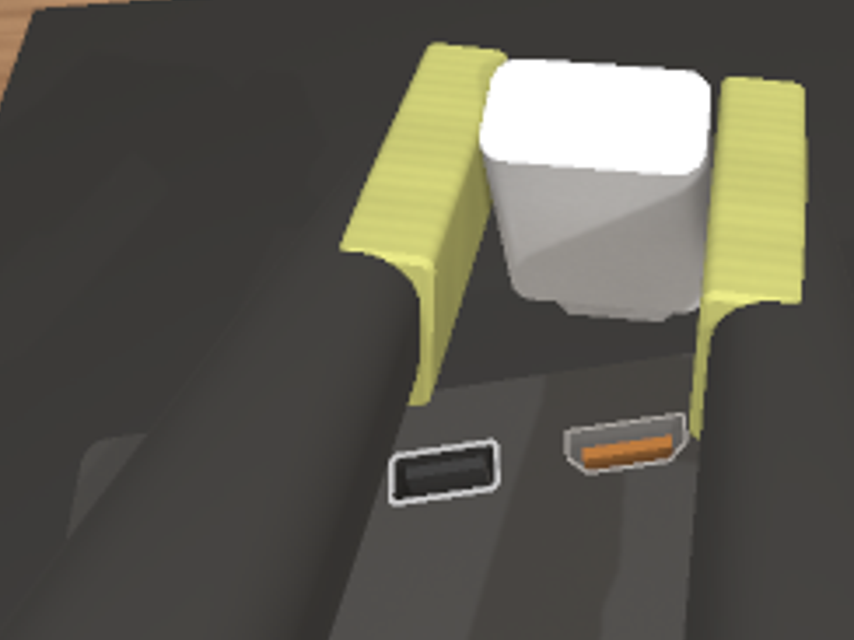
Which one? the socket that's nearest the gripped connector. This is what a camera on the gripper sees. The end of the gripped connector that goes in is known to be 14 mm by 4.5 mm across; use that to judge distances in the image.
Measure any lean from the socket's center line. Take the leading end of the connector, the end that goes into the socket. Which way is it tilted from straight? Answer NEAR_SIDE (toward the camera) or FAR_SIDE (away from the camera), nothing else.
FAR_SIDE

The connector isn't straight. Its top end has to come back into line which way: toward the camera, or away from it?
away

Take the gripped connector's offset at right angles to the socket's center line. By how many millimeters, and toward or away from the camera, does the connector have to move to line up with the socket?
2.7 mm away from the camera.

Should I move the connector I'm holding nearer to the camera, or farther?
I should move it farther.

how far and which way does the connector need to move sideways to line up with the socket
1.5 mm left

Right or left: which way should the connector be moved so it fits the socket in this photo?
left

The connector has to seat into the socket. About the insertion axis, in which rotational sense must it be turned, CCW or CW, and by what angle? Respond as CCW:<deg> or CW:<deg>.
CCW:13

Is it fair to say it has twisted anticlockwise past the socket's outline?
No
